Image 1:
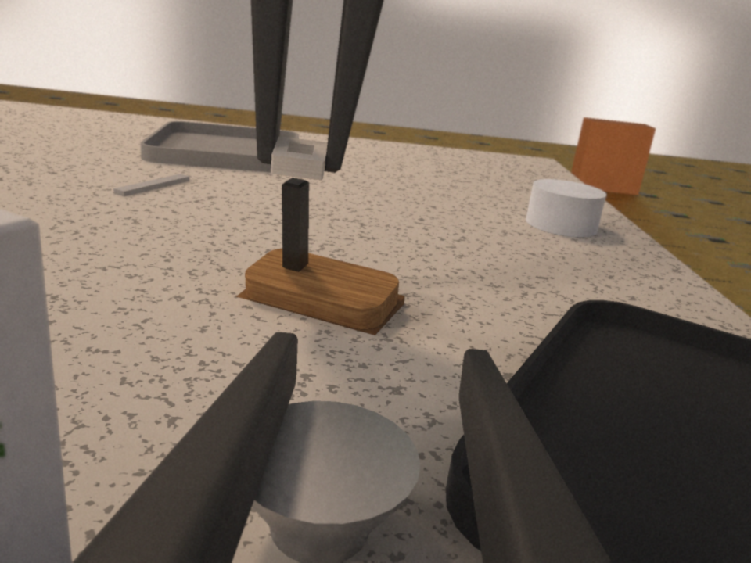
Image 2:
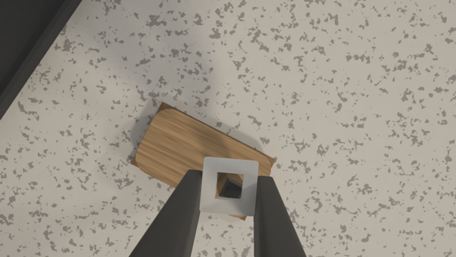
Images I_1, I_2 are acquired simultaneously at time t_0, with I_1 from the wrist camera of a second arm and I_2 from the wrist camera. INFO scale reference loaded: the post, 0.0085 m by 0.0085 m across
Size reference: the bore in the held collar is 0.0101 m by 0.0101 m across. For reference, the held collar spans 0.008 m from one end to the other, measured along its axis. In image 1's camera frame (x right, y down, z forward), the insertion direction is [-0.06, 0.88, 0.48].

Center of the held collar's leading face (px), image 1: (299, 167)
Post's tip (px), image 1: (295, 181)
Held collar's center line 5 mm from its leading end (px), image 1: (300, 155)
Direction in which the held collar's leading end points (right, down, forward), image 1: [-0.14, 0.84, 0.53]
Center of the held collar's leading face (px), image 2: (229, 185)
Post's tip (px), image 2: (232, 191)
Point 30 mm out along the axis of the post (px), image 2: (238, 205)
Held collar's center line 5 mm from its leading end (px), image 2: (229, 185)
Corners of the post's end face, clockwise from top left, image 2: (229, 181), (243, 188), (236, 202), (222, 195)
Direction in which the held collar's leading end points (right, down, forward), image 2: [0.02, 0.06, 1.00]
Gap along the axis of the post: 7 mm
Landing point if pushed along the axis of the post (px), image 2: (228, 182)
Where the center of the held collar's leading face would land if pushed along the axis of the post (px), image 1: (299, 184)
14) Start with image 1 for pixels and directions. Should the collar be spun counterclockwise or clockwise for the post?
Clockwise
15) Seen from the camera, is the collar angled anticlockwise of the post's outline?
Yes
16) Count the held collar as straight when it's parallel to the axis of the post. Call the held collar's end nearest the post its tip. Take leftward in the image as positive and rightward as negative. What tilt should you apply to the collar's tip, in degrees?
-3.9°
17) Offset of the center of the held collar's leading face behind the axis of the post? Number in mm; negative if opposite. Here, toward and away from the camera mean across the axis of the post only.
-4
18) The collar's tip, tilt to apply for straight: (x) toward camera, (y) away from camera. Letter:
x
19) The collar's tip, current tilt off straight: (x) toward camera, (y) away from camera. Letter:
y
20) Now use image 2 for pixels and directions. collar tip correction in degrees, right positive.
-4.0
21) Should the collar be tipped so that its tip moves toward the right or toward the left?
Its tip should move toward the left.
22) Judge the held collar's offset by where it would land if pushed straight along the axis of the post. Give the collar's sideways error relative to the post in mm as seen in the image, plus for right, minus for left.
-2 mm
